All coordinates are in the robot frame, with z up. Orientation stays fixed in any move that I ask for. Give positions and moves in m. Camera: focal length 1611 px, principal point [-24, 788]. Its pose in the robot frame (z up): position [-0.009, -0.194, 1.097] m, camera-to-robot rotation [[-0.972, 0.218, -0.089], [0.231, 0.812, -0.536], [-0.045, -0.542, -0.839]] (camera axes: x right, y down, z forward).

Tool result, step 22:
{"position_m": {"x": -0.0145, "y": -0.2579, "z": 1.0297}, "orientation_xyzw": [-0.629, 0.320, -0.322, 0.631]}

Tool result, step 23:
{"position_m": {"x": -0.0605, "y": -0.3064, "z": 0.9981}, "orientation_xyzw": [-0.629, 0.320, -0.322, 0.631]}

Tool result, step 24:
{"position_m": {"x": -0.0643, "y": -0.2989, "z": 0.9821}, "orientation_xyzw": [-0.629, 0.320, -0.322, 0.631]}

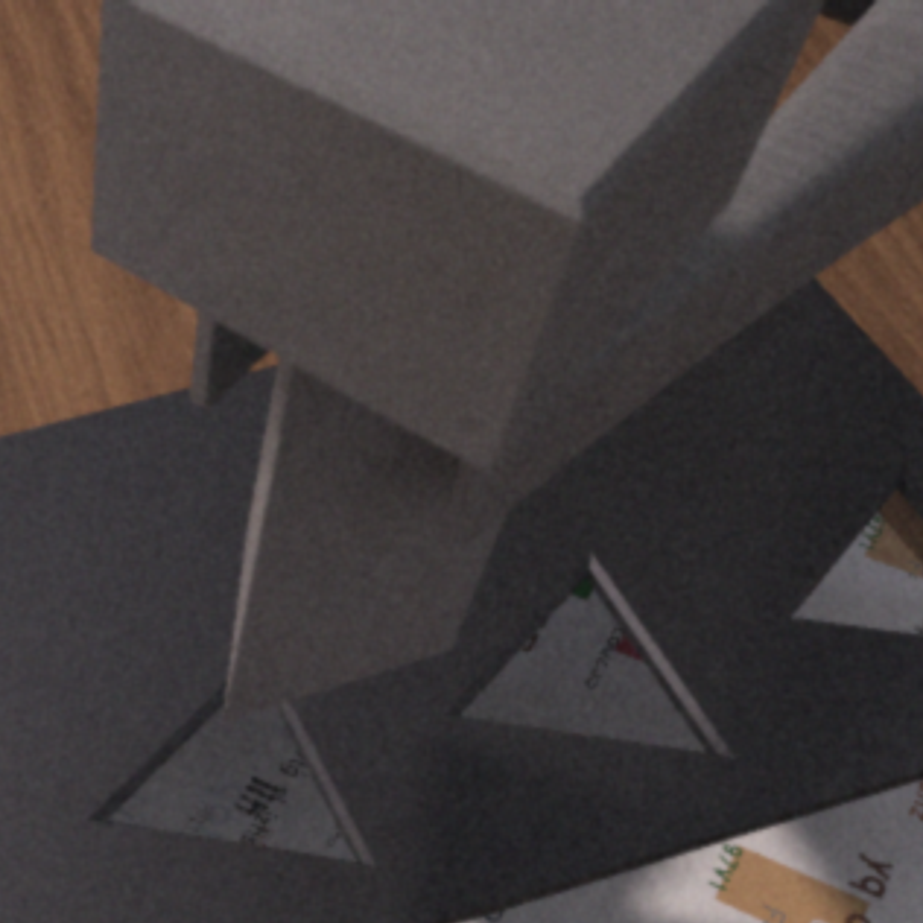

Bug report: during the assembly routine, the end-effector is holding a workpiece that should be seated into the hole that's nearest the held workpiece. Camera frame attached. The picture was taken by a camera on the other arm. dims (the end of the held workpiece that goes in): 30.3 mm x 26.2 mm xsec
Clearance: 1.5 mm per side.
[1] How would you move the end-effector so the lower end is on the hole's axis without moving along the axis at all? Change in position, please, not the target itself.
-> {"x": 0.0059, "y": 0.0007, "z": 0.0000}

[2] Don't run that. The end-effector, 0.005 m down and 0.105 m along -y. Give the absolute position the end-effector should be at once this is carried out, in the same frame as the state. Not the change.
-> {"x": -0.0643, "y": -0.4039, "z": 0.9771}

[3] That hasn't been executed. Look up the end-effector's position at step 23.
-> {"x": -0.0605, "y": -0.3064, "z": 0.9981}
